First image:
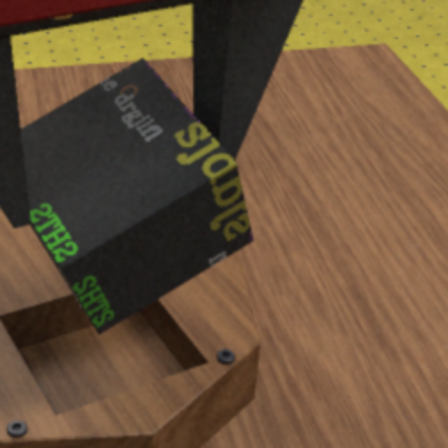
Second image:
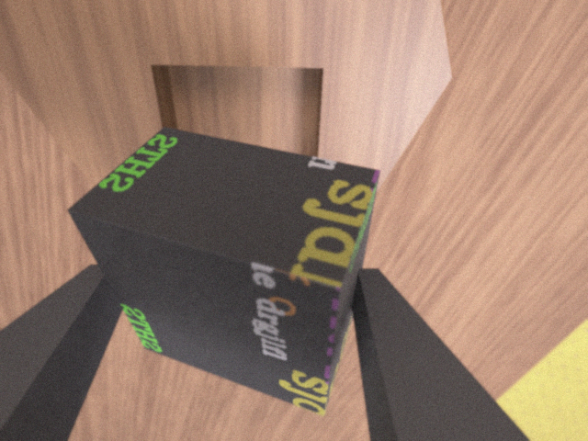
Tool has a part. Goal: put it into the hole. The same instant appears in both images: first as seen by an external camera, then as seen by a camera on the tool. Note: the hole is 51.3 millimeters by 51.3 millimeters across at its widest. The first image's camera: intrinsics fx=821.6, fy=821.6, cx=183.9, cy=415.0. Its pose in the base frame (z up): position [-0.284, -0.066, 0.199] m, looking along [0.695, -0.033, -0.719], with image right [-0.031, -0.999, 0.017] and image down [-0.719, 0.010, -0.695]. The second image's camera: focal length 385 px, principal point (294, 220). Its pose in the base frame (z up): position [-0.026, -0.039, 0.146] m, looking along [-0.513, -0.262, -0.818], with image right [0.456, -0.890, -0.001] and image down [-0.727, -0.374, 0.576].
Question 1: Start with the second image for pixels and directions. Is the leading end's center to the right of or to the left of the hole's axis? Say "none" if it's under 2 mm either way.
Right
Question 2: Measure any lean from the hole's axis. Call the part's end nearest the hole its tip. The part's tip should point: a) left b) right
a
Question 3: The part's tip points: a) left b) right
b
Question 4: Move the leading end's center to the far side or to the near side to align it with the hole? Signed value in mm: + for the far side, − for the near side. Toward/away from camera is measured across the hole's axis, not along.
-2.5
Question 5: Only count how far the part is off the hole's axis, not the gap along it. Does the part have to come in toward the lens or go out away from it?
in
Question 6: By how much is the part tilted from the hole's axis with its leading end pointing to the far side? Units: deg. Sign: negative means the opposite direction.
-13
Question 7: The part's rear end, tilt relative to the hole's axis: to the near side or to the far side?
Far side
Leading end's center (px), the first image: (135, 231)
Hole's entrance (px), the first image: (100, 338)
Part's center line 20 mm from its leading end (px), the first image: (115, 184)
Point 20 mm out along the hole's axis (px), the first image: (97, 288)
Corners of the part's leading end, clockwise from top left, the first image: (27, 222), (168, 138), (254, 241), (99, 335)
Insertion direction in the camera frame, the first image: [-0.02, 0.70, 0.72]
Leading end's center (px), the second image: (270, 228)
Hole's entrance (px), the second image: (242, 146)
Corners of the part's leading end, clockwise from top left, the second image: (164, 126), (380, 169), (355, 310), (202, 265)
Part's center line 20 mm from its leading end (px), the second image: (235, 288)
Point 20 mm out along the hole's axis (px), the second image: (234, 175)
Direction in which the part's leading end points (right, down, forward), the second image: [0.34, -0.65, 0.68]
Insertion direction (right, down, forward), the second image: [0.00, -0.58, 0.82]
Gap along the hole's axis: 39.7 mm
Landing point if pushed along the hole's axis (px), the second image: (276, 159)
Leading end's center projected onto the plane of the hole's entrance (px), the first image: (139, 336)
